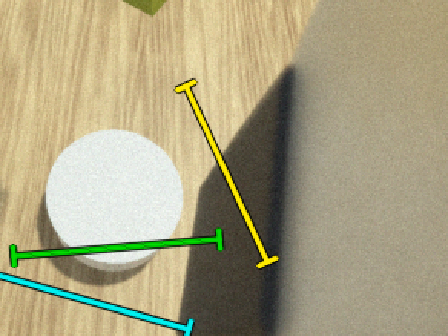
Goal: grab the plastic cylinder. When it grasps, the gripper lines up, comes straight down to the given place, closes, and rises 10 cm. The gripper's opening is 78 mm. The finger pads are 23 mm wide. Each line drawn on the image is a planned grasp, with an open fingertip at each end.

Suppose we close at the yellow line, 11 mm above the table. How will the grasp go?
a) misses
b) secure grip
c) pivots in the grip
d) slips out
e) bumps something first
a
